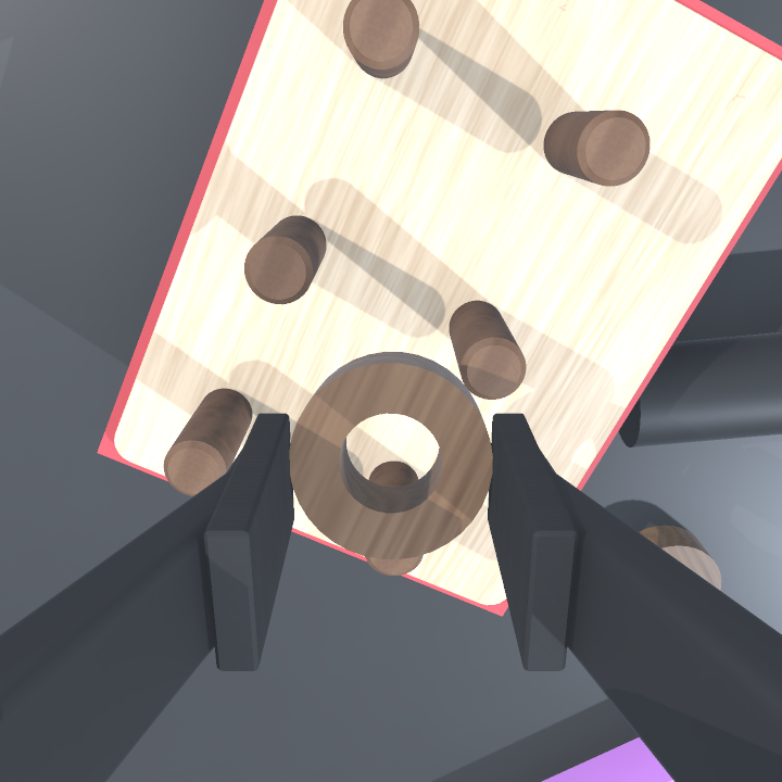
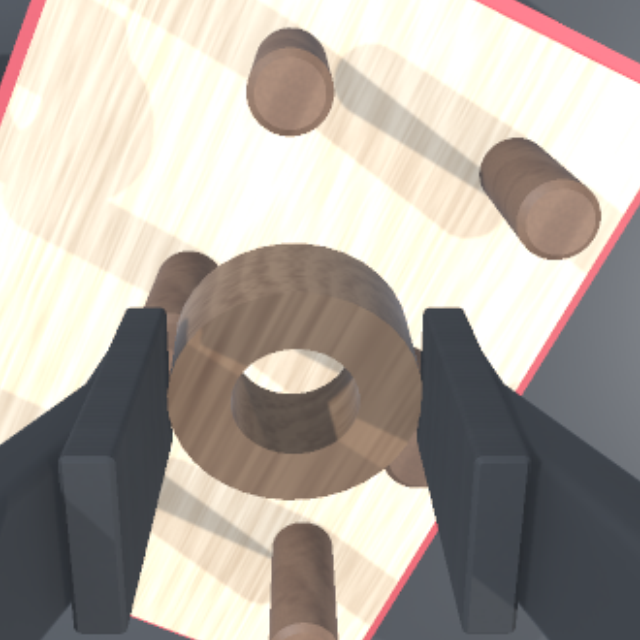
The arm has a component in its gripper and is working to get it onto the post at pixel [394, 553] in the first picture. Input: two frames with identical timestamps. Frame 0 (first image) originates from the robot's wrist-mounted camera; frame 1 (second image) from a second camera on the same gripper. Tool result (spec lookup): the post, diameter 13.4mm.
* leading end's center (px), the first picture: [392, 442]
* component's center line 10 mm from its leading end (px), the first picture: [391, 457]
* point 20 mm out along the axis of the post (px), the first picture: [394, 609]
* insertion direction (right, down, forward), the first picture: [0.00, -0.34, 0.94]
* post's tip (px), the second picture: [290, 94]
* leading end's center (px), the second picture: [292, 345]
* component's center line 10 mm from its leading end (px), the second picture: [294, 386]
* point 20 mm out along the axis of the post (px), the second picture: [289, 118]
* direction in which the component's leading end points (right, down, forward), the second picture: [-0.03, -0.49, 0.87]
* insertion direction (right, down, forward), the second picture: [0.00, -0.34, 0.94]
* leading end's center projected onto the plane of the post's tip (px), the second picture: [292, 305]
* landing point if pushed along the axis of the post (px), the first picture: [392, 410]
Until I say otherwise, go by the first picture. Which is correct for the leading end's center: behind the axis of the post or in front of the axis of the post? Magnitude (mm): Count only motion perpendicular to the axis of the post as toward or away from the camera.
34.1 mm in front
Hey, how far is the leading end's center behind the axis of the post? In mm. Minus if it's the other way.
-34.1
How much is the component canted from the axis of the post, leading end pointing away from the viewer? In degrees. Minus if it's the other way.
9
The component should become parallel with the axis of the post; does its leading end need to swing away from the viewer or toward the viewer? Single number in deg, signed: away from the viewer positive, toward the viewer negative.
-9
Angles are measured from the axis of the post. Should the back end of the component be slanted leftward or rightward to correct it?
It should be slanted rightward.
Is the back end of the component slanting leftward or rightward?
It slants leftward.
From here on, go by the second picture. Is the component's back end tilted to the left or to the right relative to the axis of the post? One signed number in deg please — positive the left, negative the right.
-2
